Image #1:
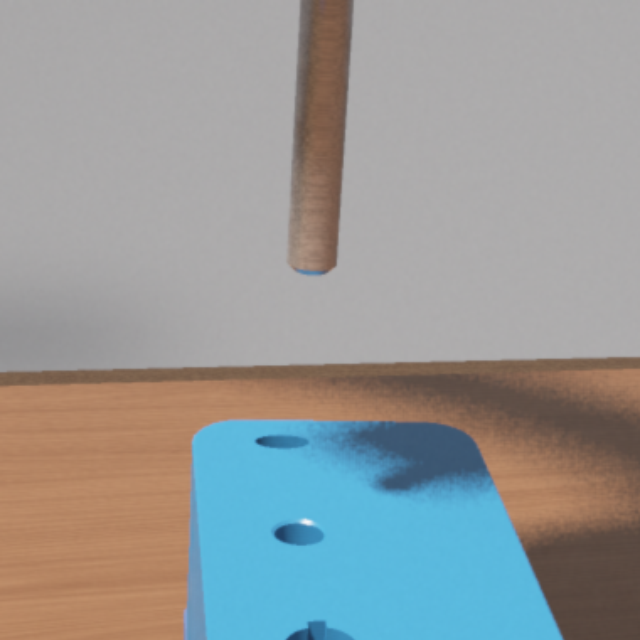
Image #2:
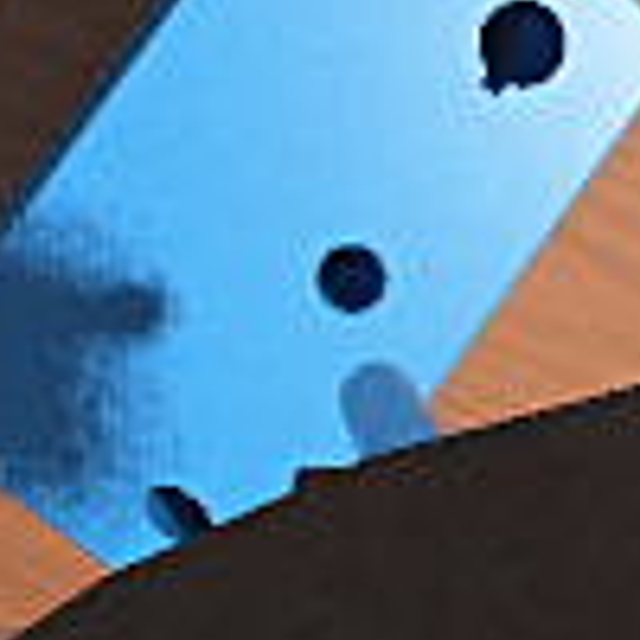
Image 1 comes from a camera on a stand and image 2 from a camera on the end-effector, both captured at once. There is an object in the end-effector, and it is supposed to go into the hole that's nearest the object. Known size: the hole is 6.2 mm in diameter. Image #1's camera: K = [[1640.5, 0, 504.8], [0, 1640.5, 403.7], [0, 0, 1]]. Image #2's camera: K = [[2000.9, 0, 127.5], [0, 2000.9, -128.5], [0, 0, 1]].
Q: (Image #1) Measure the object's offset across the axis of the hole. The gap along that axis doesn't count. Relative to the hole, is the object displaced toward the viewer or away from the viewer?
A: Away from the viewer
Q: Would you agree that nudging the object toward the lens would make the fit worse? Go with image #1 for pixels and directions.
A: No
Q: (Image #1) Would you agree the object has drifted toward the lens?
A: No
